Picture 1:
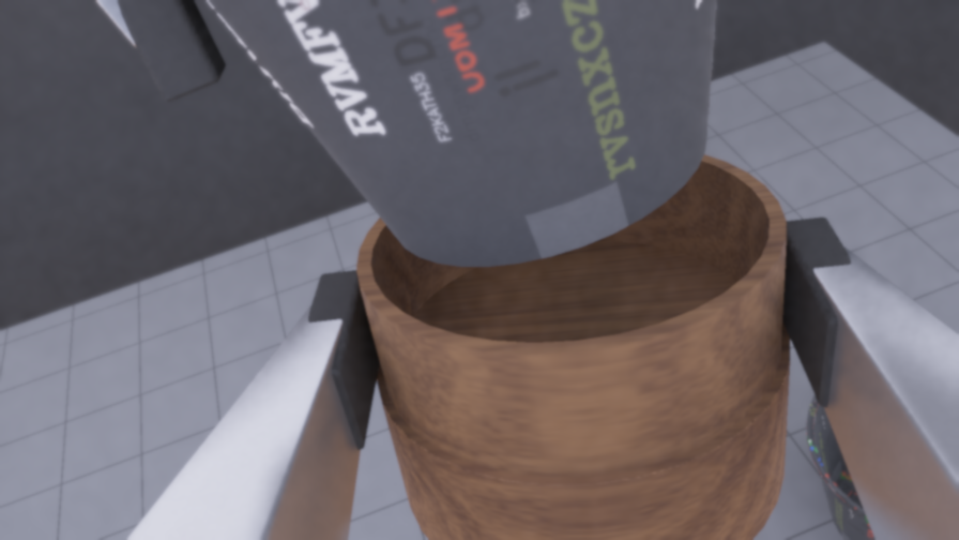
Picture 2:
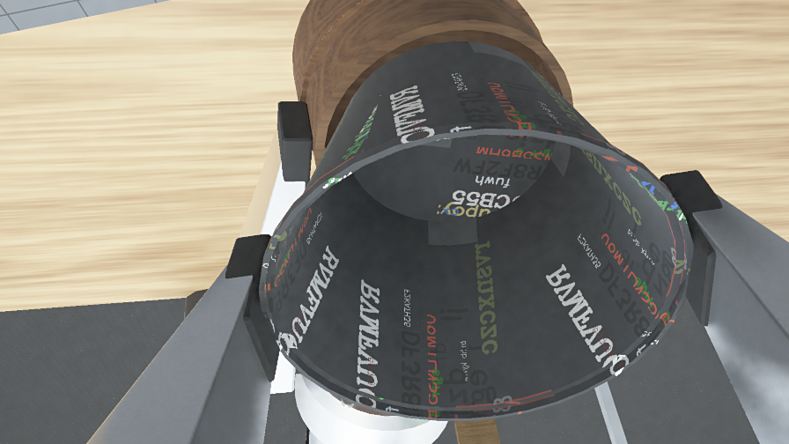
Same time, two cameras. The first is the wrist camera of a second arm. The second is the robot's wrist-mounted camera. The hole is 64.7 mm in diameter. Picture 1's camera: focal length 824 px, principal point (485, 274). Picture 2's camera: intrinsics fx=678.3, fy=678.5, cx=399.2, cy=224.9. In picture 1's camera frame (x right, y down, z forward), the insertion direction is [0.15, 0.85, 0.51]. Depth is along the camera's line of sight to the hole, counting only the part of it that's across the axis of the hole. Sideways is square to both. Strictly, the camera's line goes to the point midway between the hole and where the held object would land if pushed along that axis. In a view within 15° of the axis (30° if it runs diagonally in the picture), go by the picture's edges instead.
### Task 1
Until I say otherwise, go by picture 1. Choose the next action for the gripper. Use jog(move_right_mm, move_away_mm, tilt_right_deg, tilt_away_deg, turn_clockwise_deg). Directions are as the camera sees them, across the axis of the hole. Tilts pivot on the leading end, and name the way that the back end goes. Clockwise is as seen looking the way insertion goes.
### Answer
jog(2.3, -6.5, 10, 2, 0)
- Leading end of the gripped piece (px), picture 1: (543, 170)
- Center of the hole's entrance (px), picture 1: (563, 226)
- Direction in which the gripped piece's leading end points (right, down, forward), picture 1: [0.31, 0.80, 0.52]
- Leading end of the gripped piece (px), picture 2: (450, 141)
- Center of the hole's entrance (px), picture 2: (447, 146)
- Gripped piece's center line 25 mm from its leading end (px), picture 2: (460, 207)
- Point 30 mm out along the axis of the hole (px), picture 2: (480, 219)
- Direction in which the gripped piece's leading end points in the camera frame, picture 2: [-0.03, -0.68, 0.74]
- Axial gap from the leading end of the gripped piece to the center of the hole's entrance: 7.5 mm
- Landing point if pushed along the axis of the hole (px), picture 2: (443, 124)
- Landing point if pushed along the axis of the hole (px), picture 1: (547, 210)

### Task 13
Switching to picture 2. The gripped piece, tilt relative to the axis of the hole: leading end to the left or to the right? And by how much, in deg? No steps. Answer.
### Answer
10° right

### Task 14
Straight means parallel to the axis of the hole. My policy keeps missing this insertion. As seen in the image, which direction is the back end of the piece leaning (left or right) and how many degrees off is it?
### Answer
Left, 10 degrees
